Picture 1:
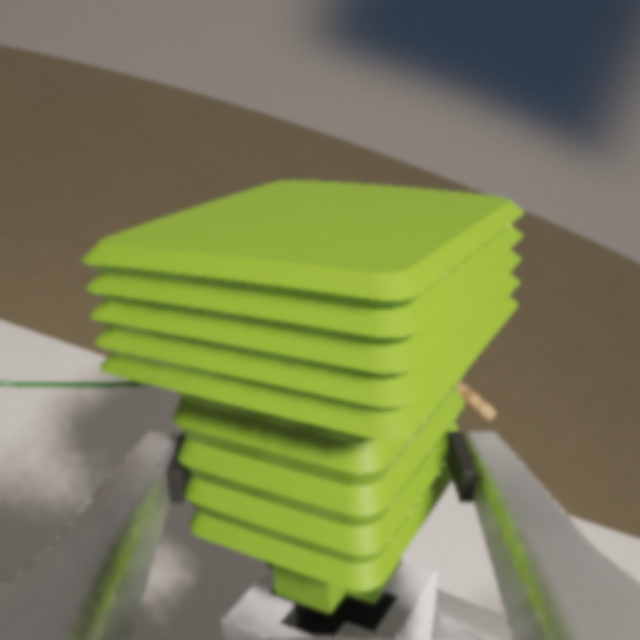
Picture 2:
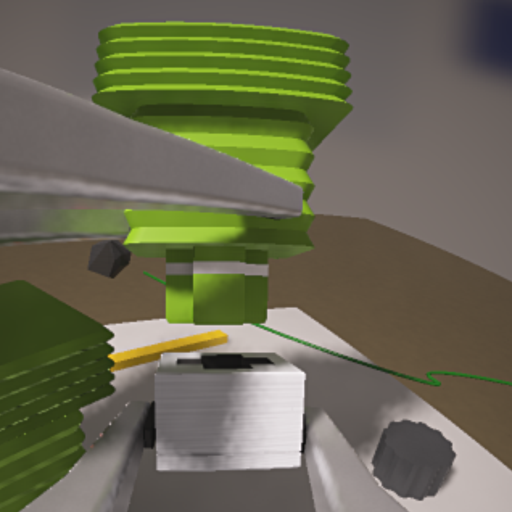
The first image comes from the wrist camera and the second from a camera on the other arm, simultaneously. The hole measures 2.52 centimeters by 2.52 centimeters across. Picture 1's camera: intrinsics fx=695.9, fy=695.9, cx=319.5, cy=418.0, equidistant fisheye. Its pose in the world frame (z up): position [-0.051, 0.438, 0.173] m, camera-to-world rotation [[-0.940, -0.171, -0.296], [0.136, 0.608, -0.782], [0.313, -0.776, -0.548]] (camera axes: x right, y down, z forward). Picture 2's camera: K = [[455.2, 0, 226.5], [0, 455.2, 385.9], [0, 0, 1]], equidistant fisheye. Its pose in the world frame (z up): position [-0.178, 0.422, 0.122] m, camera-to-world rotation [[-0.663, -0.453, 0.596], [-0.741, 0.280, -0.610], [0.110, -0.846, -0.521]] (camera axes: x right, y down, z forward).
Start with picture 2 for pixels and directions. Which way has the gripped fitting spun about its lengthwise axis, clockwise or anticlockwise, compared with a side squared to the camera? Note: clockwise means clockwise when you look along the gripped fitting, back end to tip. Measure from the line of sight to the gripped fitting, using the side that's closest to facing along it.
anticlockwise
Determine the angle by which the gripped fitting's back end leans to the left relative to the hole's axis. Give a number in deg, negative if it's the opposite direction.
0
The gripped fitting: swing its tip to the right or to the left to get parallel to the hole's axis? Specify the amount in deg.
0°
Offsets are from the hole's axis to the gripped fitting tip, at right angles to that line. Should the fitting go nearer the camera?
No
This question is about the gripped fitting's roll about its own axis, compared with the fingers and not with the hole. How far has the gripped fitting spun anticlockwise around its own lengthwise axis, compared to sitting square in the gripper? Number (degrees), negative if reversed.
-29
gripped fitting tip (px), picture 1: x=333, y=568
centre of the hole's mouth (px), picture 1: x=333, y=595
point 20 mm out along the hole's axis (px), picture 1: x=332, y=522
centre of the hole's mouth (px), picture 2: x=224, y=361
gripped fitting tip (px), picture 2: x=215, y=321
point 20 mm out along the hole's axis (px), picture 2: x=225, y=284
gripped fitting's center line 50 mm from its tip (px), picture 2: x=217, y=134
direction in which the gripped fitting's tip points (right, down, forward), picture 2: [-0.01, 0.98, 0.20]
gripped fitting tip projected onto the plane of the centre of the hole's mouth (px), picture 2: x=215, y=361
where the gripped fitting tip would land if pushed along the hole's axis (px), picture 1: x=333, y=605
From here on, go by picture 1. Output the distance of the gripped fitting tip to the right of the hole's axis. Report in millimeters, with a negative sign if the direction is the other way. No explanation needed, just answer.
0
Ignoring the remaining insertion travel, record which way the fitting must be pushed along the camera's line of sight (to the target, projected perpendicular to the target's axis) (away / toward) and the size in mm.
Away, 3 mm
